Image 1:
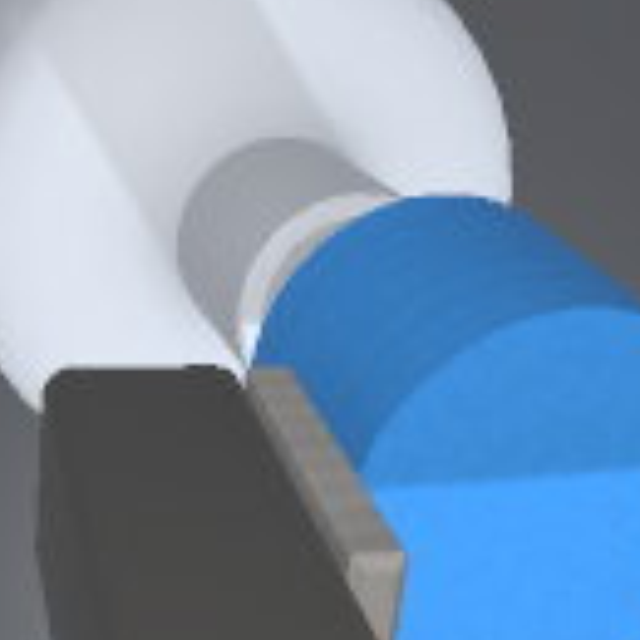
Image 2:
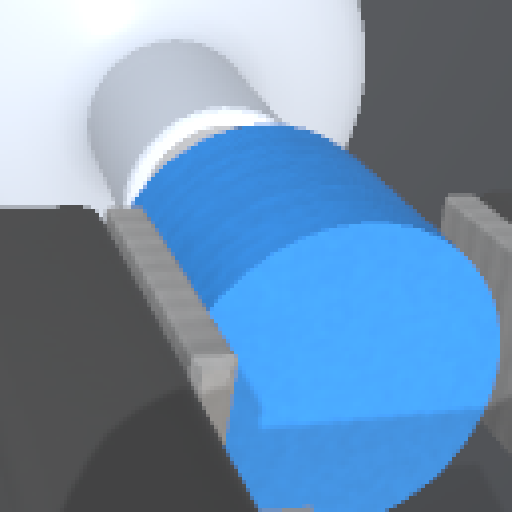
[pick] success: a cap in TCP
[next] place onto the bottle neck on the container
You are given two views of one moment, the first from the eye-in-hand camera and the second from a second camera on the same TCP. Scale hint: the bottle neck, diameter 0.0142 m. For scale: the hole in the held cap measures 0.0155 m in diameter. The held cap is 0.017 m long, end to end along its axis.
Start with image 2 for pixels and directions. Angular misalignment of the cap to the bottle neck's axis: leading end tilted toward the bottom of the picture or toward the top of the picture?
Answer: down
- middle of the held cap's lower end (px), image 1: (425, 370)
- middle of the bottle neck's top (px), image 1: (357, 313)
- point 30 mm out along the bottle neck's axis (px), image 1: (577, 524)
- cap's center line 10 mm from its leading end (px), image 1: (493, 449)
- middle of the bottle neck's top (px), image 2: (219, 199)
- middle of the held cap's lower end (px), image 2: (250, 261)
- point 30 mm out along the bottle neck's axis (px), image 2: (353, 423)
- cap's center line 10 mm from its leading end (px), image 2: (299, 327)
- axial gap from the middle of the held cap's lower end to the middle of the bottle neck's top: 10.2 mm
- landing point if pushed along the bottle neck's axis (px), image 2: (213, 200)
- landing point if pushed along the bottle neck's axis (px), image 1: (364, 313)

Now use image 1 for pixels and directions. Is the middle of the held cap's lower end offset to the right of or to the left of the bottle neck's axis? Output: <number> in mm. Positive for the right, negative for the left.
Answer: 0.5

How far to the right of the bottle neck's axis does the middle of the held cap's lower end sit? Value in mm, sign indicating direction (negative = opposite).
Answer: 0.5
